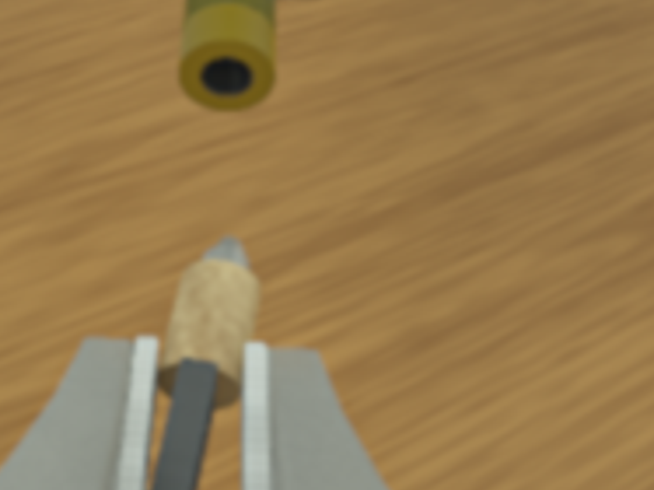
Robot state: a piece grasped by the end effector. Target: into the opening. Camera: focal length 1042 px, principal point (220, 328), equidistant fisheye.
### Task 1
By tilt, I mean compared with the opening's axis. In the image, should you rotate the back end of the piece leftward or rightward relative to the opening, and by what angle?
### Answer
Rightward, 8°
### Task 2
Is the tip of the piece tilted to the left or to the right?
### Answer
The tip is tilted to the right.
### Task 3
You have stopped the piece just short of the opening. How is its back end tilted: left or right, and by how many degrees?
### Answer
Left, 8°
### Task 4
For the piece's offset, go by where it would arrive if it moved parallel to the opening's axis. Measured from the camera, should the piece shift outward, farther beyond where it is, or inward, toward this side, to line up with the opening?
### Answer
Inward
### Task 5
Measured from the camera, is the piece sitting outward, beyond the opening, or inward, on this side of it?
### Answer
Outward
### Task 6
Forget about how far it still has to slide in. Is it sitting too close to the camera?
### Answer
No
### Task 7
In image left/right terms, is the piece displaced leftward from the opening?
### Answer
No
